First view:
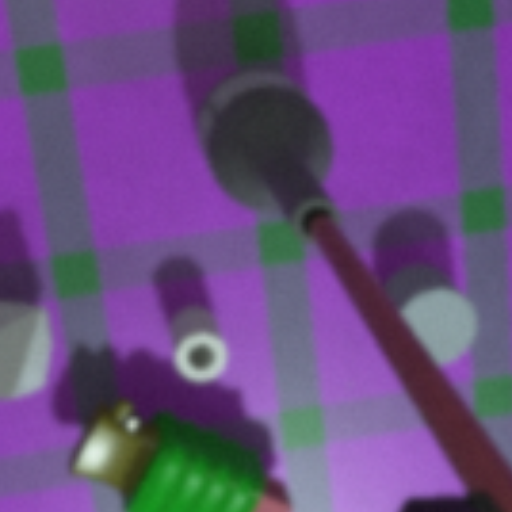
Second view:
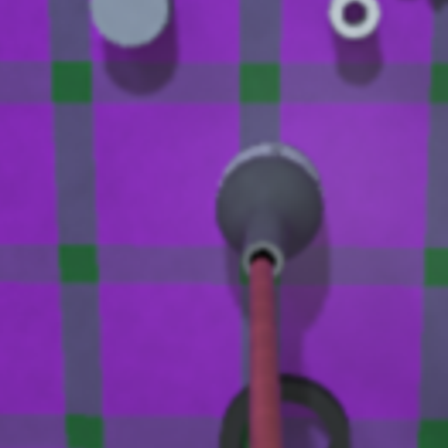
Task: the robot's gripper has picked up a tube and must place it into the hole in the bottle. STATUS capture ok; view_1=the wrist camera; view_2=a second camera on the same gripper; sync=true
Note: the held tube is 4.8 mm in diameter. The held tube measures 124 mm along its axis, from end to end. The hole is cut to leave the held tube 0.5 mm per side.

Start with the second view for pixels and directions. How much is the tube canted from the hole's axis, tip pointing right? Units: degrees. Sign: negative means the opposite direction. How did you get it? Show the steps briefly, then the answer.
Tip at (261, 270)
50 mm back along its center line: (264, 368)
If it were straight, that would be at (252, 344)
The difference has a component of 12.0 px right
At about 5.98 px/mm, that's 12.0 / 5.98 = 2.0 mm
Its tail end leans asin(2.0 / 50) = 2° that way, so its tip points left
Final answer: -2
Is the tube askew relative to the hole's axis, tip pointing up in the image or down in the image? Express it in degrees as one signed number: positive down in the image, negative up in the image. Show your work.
Tip at (261, 270)
50 mm back along its center line: (264, 368)
If it were straight, that would be at (252, 344)
The difference has a component of 24.2 px down in the image
At about 5.64 px/mm, that's 24.2 / 5.64 = 4.3 mm
Its tail end leans asin(4.3 / 50) = 5° that way, so its tip points up in the image
Final answer: -5
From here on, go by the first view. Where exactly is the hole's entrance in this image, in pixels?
(317, 222)
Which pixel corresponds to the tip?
(323, 229)
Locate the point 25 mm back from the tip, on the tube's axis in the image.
(347, 265)
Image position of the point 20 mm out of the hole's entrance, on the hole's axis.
(340, 257)
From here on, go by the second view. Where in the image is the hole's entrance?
(262, 261)
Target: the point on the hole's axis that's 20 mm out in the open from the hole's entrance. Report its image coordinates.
(259, 286)
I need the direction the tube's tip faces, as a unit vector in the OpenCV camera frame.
[0.00, -0.34, 0.94]
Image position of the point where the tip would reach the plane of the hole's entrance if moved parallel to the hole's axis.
(262, 263)
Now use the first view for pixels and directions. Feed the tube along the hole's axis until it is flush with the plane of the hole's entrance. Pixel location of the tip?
(317, 219)
